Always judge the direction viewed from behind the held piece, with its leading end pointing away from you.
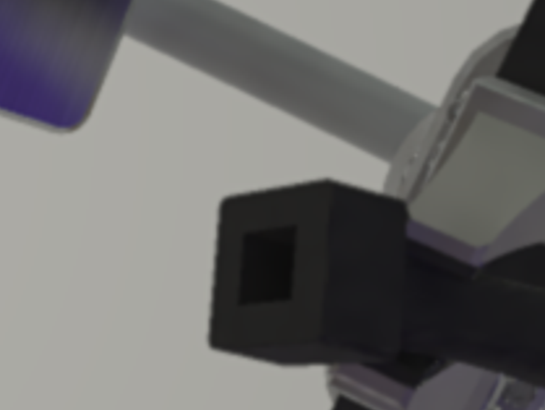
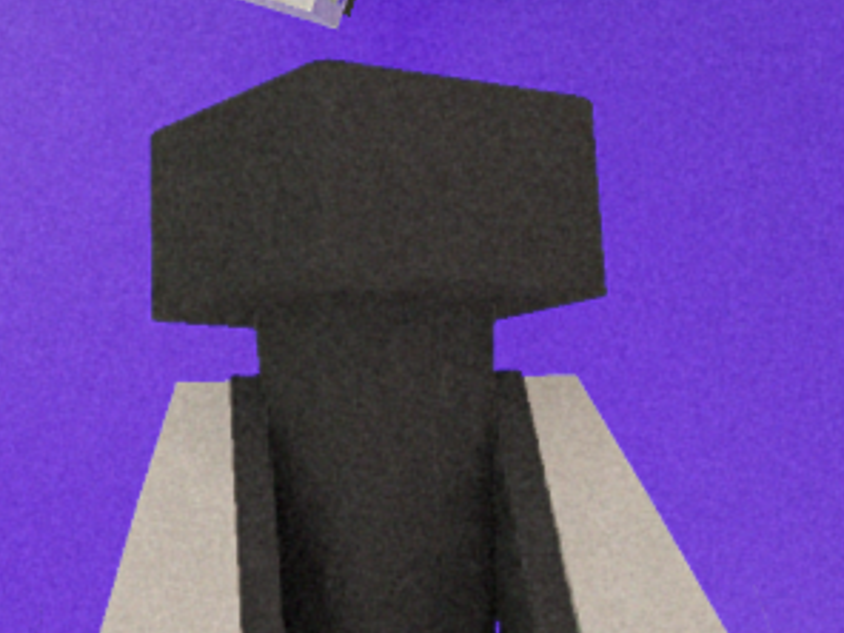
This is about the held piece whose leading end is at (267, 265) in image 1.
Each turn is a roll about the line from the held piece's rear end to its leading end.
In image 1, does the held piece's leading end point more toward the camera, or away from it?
Toward
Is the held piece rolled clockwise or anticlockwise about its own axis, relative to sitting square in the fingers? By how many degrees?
30 degrees clockwise
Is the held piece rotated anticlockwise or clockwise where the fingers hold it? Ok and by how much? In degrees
30 degrees clockwise
